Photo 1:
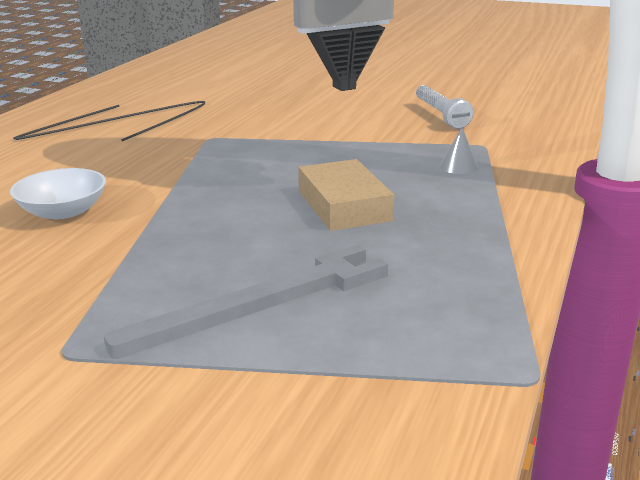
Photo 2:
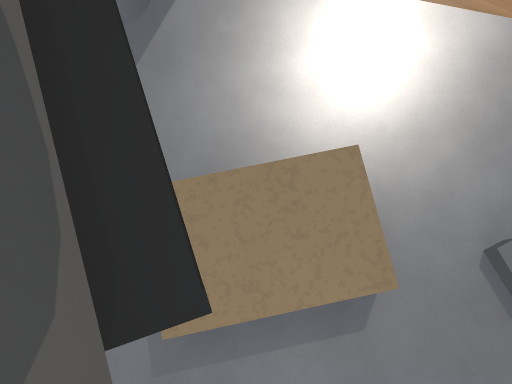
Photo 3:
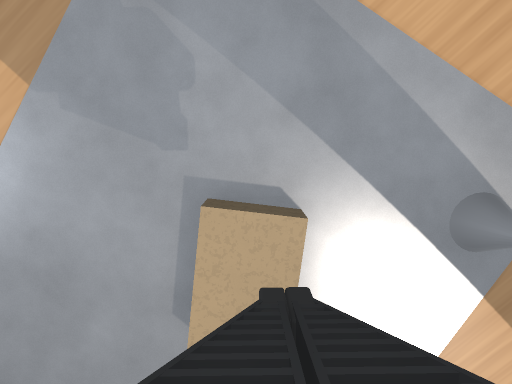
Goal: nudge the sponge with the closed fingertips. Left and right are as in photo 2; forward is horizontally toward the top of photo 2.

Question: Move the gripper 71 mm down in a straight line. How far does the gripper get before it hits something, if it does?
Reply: All the way
